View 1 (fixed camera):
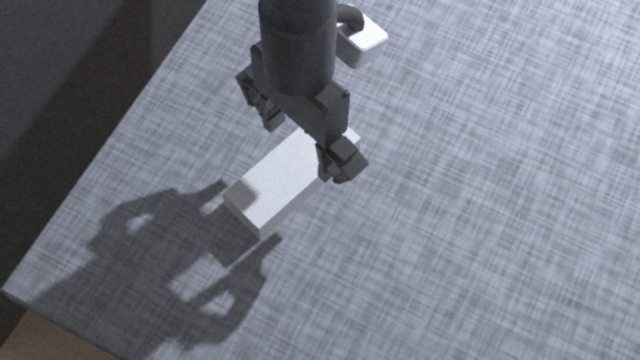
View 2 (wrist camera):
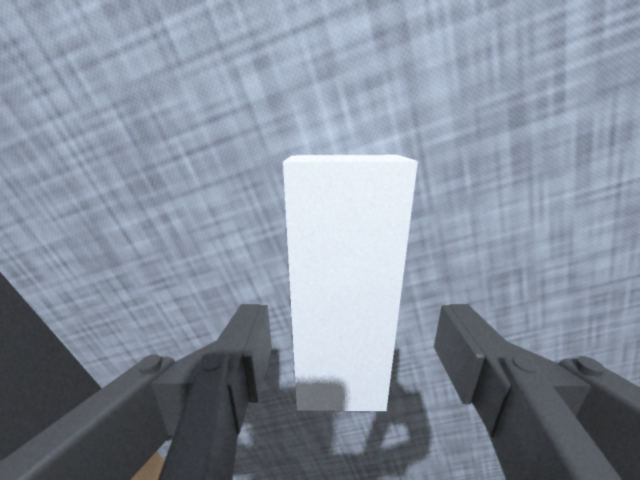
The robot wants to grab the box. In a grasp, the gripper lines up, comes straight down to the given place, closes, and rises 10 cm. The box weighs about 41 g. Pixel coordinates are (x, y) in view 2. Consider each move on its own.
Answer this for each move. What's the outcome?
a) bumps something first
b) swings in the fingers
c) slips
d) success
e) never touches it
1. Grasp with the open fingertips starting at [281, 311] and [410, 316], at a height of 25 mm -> d
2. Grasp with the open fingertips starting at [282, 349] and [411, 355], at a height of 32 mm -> e
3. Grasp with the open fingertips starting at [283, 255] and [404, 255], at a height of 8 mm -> d
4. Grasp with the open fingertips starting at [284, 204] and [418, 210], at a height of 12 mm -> d
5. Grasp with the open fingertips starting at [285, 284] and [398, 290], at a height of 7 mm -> d
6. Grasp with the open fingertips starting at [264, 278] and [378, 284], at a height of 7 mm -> a
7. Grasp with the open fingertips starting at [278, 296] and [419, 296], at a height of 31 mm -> e
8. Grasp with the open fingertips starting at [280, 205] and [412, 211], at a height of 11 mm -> d
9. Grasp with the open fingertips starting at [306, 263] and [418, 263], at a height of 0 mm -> a
